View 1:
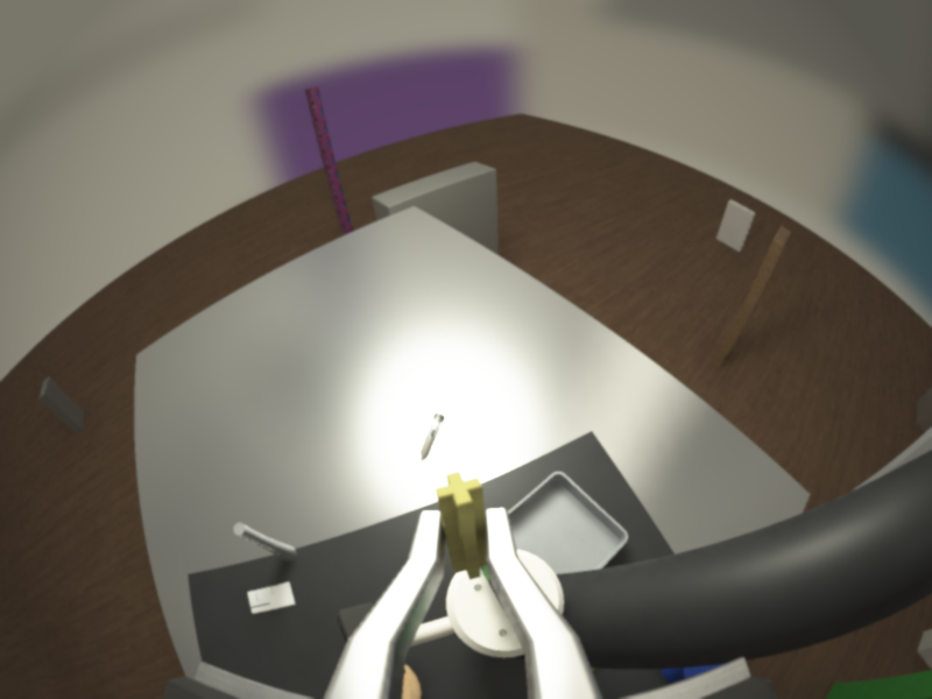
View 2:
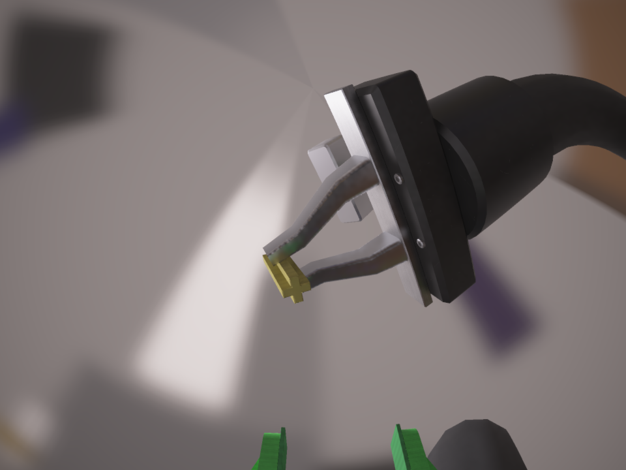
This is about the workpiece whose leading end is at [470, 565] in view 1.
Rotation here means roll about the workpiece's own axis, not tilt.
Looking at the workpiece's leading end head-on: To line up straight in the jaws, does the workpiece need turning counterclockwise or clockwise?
Counterclockwise
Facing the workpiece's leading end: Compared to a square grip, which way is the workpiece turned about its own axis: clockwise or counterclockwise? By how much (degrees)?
17 degrees clockwise
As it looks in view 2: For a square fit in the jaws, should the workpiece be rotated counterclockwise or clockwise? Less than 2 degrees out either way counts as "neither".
Counterclockwise
